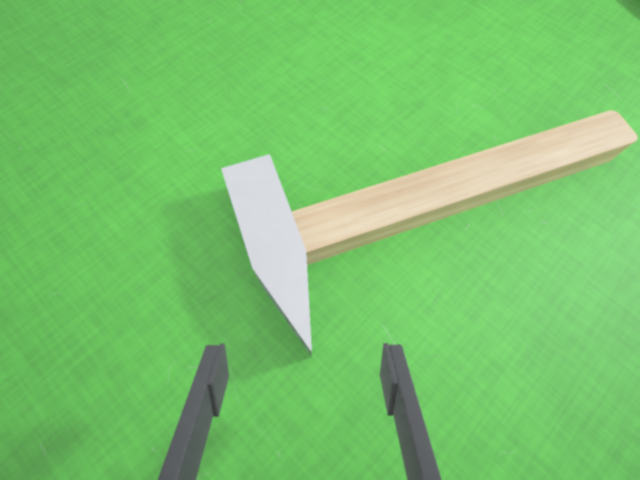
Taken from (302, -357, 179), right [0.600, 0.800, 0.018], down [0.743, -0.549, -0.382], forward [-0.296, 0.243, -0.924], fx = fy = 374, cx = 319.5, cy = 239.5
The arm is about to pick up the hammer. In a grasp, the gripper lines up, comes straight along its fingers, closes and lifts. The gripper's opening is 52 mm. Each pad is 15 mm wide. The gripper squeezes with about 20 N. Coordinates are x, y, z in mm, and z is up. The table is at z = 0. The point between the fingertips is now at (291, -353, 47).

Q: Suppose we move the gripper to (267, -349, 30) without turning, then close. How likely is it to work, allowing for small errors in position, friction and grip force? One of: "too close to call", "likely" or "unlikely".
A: unlikely
